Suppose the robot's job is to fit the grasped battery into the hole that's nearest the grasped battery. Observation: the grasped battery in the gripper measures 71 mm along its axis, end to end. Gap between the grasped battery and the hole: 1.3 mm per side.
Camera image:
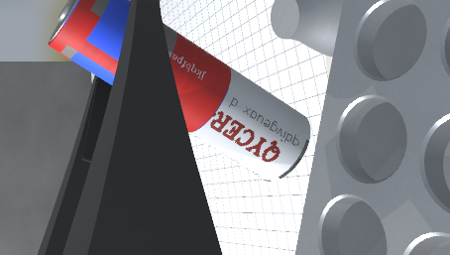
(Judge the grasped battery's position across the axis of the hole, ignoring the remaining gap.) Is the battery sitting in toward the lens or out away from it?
out
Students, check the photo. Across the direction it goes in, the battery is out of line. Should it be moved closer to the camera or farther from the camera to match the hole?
Closer
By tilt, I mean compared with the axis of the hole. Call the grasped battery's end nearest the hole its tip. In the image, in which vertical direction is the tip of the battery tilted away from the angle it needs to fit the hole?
Down
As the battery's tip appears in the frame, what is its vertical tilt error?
Tip tilted down
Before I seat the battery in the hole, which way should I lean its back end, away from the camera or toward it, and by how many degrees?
Toward the camera, by 5 degrees.
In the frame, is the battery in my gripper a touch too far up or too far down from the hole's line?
down
